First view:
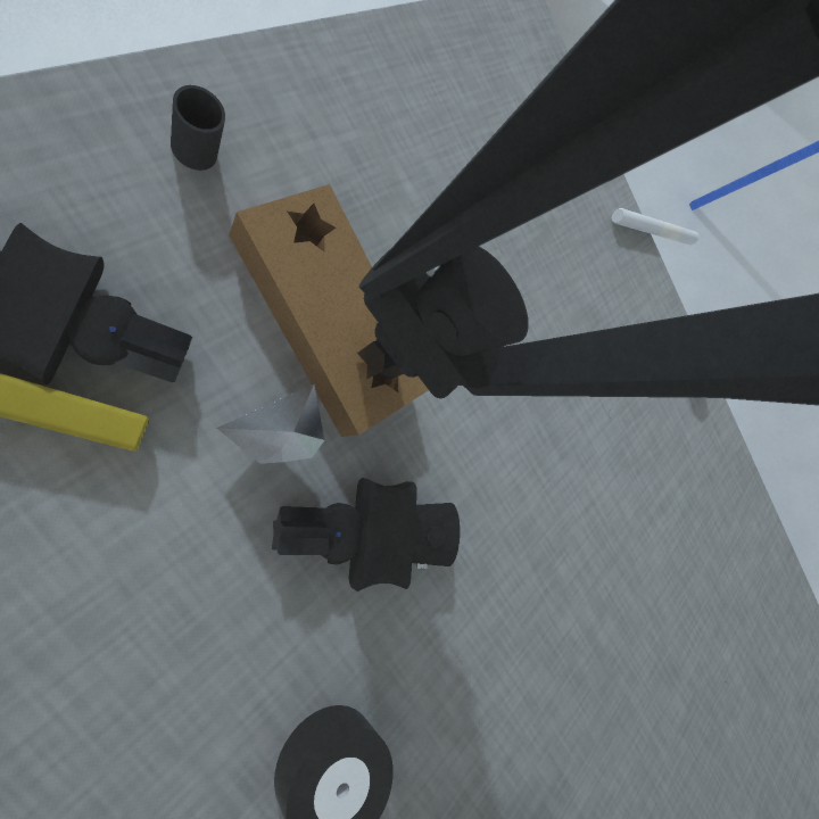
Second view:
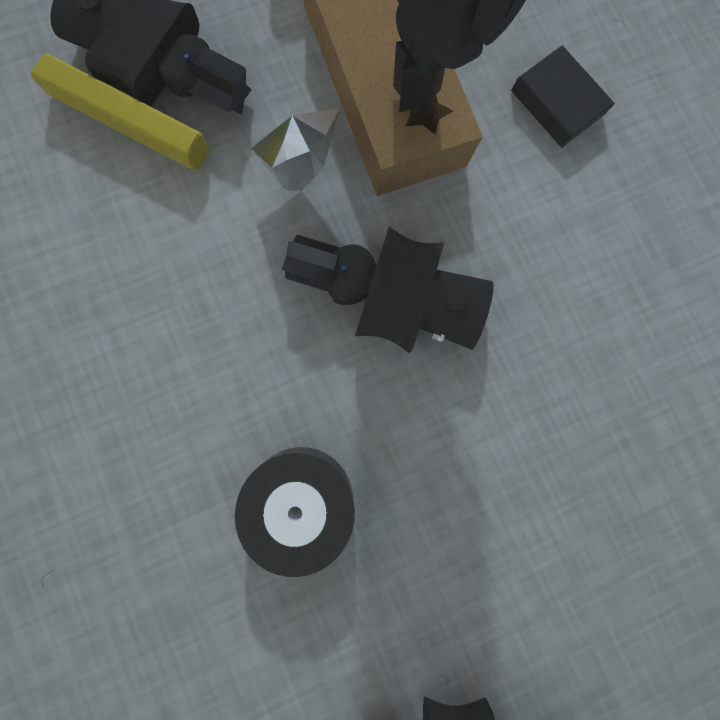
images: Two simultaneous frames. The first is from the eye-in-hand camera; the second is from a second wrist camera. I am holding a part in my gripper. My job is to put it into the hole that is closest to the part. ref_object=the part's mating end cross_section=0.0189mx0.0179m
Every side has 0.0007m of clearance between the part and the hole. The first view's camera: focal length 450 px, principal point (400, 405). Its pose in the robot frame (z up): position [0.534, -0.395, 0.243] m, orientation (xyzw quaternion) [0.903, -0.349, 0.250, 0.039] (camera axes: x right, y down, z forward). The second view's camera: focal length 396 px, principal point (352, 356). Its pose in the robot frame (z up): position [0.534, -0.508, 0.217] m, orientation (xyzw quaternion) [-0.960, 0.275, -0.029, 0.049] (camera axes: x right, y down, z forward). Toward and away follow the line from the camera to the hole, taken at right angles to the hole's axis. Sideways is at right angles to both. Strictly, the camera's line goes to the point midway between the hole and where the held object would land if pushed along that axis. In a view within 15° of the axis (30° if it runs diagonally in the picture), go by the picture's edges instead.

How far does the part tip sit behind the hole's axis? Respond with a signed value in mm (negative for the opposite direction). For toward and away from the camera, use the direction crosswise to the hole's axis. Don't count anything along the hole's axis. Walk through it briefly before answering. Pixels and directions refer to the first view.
The first view: tip at (377, 360), hole at (386, 370)
The second view: tip at (415, 96), hole at (426, 111)
Let g be the gap along the axis, d the offset away from the first view's camera, and s the offset downward in the first view
s ≈ -5.1 mm
In the first view it looks -2.1 mm out along the axis: 0.48 g + 0.88 d + 0.02 s = -2.1
In the second view it looks -5.7 mm across the axis (right is positive): 0.87 d + 0.5 s = -5.7
Solving: g = 2.5 mm, d = -3.6 mm
Answer: -3.6
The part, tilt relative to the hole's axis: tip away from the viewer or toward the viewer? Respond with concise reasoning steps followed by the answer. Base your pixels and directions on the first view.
If it were straight, the part would be seen about 28° from end-on
It's seen about 25° from end-on
Its rear end leans 28 - 25 = 3° toward the viewer, so its tip points away from the viewer
Answer: Away
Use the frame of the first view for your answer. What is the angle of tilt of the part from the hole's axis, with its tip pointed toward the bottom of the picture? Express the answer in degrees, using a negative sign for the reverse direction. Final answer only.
3
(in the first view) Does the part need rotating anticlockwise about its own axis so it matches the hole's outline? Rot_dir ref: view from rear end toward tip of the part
No
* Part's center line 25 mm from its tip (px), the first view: (401, 346)
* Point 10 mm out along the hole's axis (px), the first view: (397, 366)
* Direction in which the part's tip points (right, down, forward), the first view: [-0.40, 0.12, 0.91]
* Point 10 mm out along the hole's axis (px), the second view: (432, 92)
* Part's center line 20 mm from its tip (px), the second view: (422, 51)
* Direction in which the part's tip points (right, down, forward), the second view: [0.05, 0.14, 0.99]
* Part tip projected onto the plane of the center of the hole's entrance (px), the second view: (414, 101)
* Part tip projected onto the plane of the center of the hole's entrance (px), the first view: (375, 362)
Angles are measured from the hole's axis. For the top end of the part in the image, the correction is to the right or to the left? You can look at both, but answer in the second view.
right
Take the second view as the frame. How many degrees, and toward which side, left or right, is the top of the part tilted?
5 degrees, left
